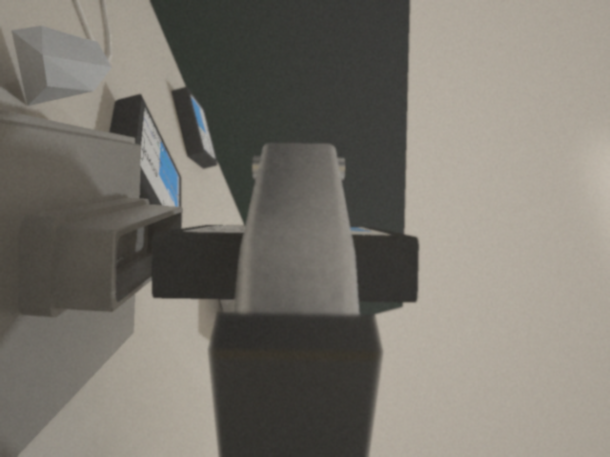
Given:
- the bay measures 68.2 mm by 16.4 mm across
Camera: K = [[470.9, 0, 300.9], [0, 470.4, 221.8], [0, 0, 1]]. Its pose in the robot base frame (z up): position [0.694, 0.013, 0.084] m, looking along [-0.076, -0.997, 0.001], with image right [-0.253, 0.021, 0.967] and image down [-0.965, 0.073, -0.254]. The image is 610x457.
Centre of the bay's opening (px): (156, 247)
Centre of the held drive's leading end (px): (186, 253)
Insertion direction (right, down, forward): [-1.00, -0.07, -0.04]
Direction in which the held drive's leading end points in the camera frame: [-1.00, -0.02, -0.01]
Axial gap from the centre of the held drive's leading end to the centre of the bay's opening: 9.8 mm
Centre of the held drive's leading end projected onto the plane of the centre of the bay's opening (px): (153, 251)
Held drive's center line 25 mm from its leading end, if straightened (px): (268, 259)
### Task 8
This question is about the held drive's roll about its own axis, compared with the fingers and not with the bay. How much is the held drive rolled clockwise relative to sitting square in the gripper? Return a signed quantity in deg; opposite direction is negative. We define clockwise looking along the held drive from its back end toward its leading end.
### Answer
+27
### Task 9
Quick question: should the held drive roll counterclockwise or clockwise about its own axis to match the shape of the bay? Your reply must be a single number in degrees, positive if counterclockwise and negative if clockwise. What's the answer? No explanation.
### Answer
+5
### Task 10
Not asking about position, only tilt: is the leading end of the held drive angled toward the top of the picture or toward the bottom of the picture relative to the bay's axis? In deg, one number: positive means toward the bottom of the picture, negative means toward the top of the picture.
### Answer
+3
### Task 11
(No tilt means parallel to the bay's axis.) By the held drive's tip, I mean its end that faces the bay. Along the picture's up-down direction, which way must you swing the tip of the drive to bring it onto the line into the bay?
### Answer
Upward
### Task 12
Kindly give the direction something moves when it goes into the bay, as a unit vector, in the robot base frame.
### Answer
[0.33, 0.01, -0.95]
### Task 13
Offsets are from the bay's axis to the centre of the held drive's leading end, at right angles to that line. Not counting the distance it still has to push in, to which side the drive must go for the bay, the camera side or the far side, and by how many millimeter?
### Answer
To the far side, 2.4 mm.
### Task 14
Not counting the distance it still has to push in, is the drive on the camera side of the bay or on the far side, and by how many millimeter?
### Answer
On the camera side, 2.4 mm.
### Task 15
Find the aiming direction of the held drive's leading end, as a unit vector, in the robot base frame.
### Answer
[0.27, -0.01, -0.96]
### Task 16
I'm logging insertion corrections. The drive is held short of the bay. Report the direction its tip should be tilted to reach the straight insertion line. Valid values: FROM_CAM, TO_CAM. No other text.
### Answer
TO_CAM
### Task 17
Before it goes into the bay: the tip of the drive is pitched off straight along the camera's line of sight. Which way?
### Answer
Away from the lens
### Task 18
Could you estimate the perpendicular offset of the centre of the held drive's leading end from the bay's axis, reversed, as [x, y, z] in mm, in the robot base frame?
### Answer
[0.8, -2.6, 0.2]
